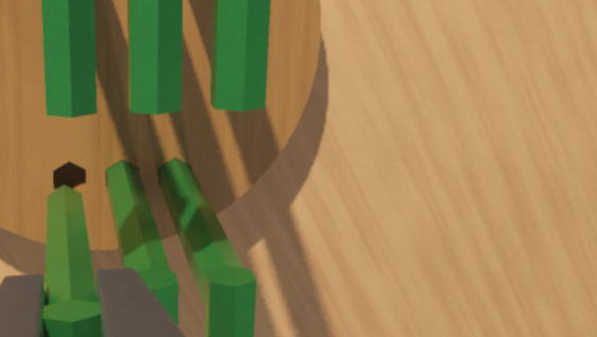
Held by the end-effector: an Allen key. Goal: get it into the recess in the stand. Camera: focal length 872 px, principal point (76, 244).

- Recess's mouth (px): (69, 179)
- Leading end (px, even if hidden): (65, 203)
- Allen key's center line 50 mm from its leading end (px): (69, 279)
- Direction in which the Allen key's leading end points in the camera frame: [-0.03, -0.27, 0.96]
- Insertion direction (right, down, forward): [-0.03, -0.37, 0.93]
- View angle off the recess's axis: 17°
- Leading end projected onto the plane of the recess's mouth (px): (64, 180)
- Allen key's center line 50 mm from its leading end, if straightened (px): (69, 309)

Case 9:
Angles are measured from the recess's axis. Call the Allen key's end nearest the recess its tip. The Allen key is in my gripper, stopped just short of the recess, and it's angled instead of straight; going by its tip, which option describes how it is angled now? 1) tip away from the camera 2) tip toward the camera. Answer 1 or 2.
1

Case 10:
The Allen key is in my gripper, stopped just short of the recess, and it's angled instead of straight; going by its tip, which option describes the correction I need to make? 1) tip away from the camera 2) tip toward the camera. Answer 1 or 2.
2

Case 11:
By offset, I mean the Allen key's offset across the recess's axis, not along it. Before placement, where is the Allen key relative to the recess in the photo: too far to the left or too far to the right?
It's too far to the left.

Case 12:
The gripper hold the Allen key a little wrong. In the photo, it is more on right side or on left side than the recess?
Left side
